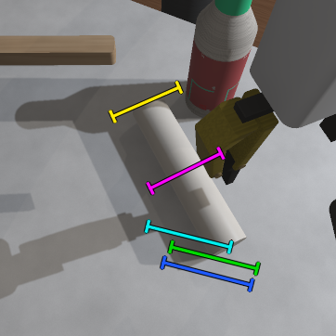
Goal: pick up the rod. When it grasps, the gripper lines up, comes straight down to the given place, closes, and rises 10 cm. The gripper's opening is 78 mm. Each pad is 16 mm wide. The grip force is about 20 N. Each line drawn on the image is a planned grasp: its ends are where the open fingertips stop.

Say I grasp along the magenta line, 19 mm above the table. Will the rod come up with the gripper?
Yes.
